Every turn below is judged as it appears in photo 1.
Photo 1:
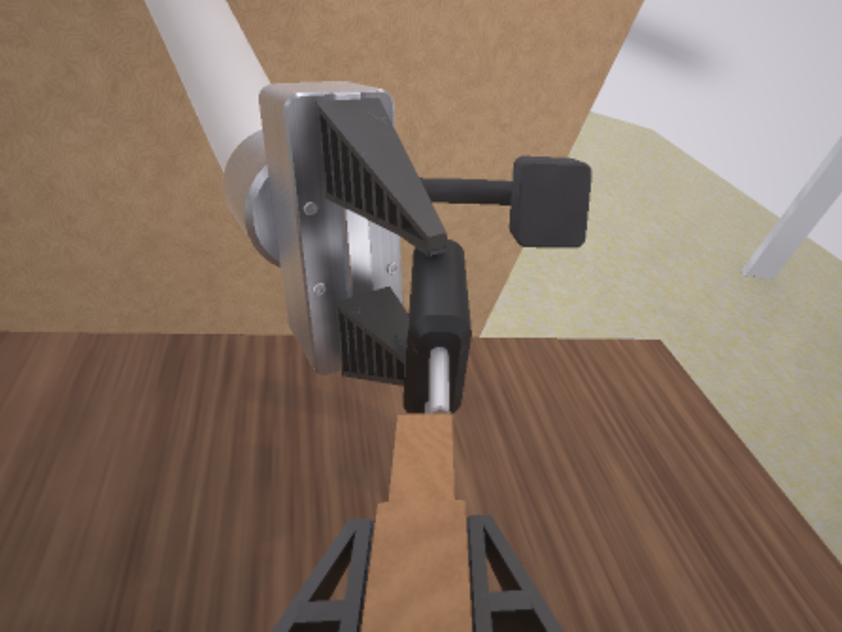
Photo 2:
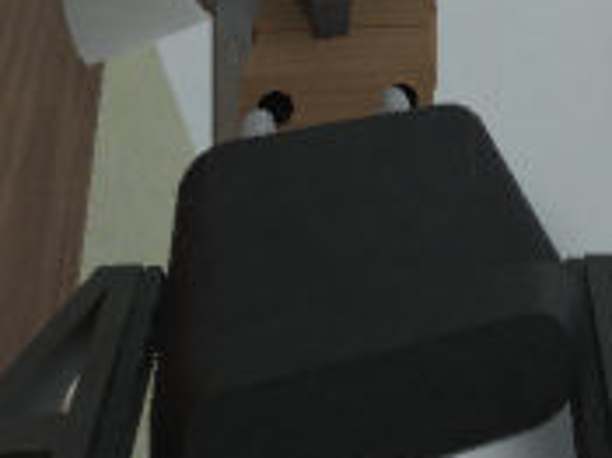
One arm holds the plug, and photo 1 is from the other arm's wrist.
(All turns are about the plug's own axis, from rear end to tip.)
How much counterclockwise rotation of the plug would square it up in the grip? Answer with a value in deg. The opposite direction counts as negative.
+5.5
